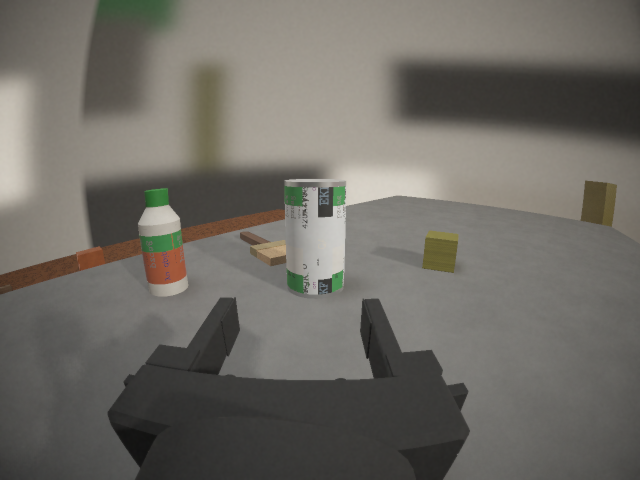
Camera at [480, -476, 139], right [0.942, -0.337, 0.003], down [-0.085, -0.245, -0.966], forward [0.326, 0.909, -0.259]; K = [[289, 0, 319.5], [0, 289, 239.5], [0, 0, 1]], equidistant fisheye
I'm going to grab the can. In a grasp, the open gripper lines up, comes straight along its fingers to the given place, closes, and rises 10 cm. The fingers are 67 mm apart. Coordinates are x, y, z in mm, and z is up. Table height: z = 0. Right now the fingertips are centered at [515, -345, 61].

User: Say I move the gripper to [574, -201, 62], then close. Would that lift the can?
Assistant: No

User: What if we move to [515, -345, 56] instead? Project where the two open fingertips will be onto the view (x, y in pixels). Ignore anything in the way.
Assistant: [238, 321] and [360, 322]

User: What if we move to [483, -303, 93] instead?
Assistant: [179, 242] and [281, 242]

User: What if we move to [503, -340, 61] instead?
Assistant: [215, 312] and [336, 315]
